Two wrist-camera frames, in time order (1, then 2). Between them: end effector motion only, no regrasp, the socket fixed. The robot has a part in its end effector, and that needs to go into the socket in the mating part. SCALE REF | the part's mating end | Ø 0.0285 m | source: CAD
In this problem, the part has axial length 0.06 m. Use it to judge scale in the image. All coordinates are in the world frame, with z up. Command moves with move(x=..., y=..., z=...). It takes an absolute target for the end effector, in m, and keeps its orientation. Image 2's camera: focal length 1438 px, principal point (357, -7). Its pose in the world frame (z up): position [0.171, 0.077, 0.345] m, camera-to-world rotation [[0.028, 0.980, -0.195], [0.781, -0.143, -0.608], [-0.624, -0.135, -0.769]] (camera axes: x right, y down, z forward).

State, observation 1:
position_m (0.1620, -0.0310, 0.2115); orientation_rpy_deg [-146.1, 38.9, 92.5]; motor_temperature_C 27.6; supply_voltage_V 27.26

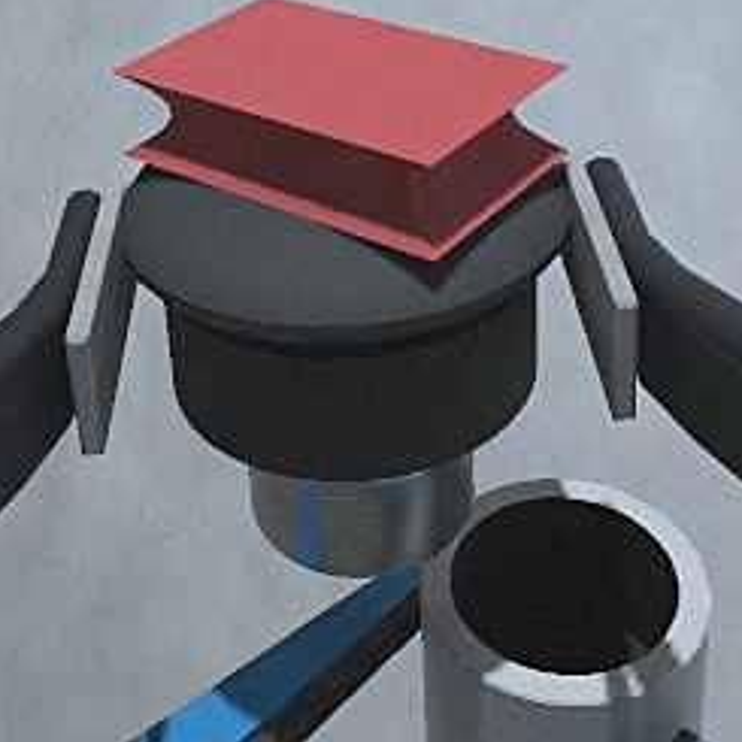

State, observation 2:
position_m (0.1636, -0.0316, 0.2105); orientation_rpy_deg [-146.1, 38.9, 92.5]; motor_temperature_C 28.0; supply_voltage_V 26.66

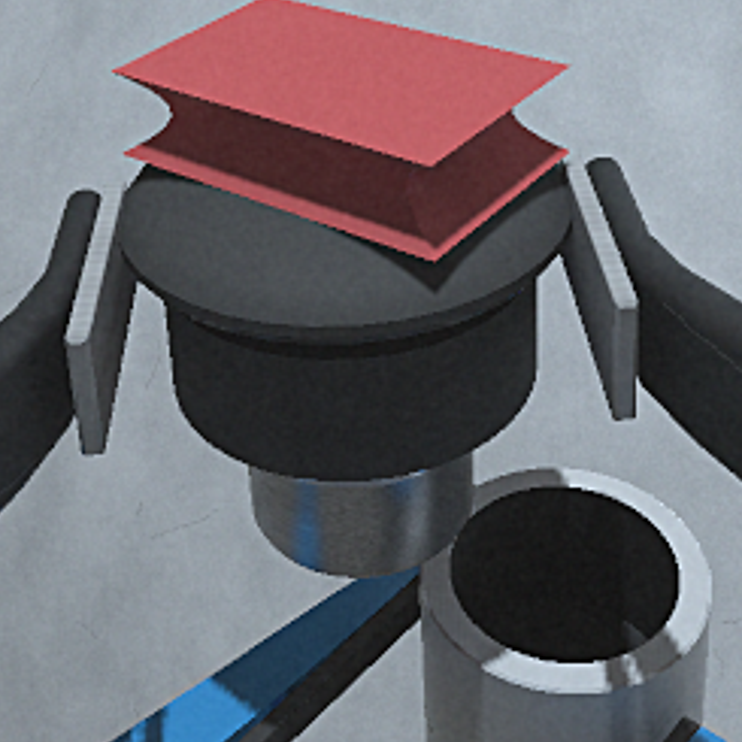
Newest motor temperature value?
28.0 C
